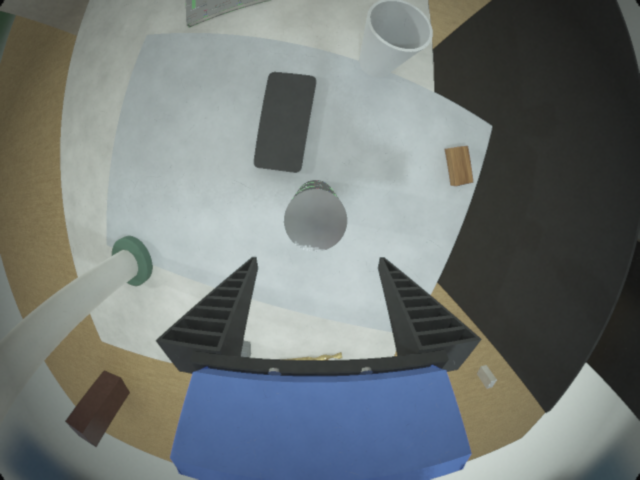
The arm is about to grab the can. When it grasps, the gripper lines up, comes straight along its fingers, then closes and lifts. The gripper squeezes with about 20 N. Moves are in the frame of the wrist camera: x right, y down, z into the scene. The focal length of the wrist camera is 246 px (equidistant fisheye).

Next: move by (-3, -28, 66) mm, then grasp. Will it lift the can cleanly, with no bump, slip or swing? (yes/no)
yes

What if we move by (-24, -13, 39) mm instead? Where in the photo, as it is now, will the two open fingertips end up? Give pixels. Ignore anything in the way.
(240, 242) and (337, 242)

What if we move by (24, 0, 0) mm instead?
(294, 262) and (413, 262)

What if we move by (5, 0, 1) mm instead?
(265, 262) and (384, 262)

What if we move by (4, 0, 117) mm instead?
(287, 253) and (357, 253)
